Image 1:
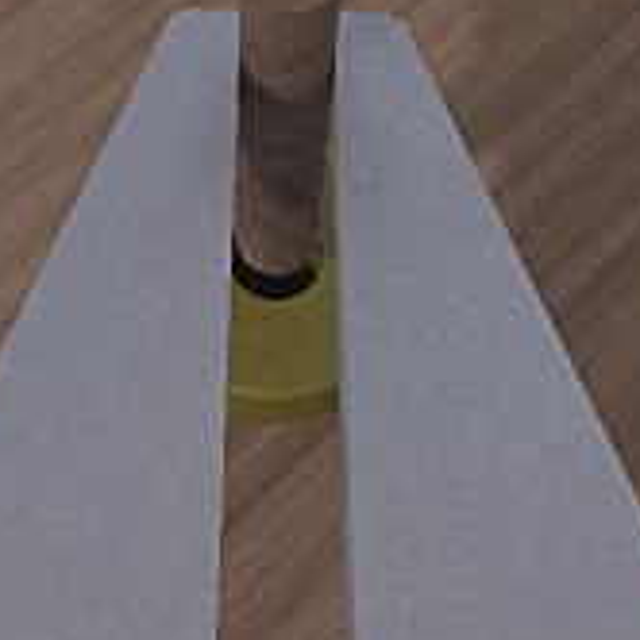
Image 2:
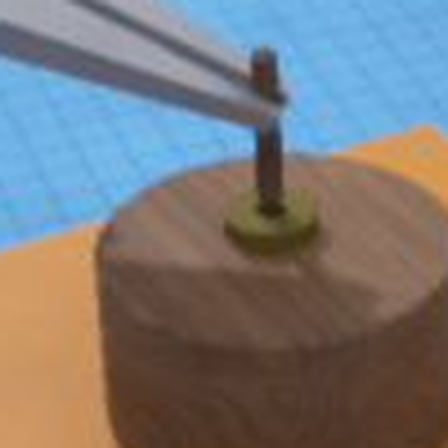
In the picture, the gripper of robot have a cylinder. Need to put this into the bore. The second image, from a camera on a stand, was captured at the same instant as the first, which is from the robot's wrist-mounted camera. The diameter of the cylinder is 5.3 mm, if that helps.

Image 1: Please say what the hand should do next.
It's lined up and straight, so slide it straight in.

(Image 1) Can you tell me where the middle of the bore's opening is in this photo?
(275, 255)

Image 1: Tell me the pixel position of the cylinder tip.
(277, 236)

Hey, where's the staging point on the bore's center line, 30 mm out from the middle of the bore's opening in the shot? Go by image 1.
(289, 15)

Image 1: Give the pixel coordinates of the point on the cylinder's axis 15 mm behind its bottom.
(283, 124)

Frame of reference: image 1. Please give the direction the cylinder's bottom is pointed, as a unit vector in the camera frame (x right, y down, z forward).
[-0.04, 0.61, 0.79]

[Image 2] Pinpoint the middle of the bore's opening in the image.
(271, 209)

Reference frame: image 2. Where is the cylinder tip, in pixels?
(270, 196)

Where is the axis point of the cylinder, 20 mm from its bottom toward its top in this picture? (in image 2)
(266, 107)

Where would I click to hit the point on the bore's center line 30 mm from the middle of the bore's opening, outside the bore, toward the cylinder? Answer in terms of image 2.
(265, 75)

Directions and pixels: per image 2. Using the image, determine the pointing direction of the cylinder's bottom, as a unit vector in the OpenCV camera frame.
[0.02, 0.83, 0.55]

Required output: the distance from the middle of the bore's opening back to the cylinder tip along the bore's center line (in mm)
3

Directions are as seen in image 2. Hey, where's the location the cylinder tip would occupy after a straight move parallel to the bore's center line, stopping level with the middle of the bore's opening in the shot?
(270, 209)

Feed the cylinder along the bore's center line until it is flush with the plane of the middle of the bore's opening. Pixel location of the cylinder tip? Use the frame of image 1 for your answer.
(275, 256)

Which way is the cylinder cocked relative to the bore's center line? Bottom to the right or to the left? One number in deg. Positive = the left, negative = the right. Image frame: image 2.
0.0
